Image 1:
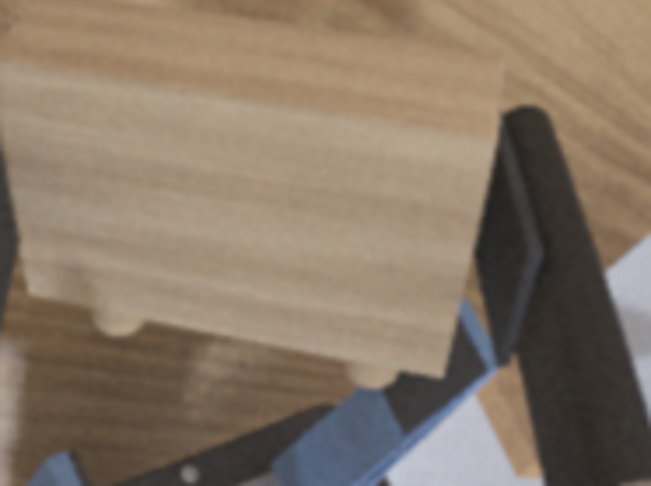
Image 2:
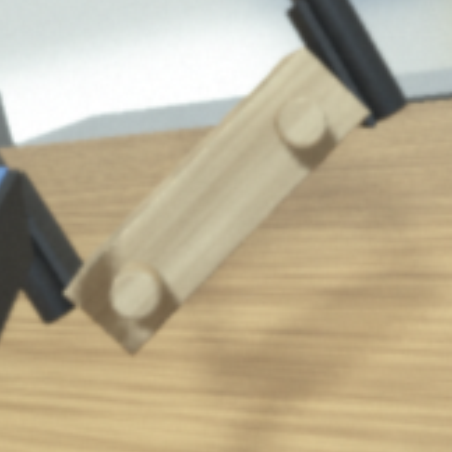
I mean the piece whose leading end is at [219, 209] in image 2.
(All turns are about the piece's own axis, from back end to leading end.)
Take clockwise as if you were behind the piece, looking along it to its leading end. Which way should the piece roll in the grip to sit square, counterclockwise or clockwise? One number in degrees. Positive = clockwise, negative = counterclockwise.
-14.4
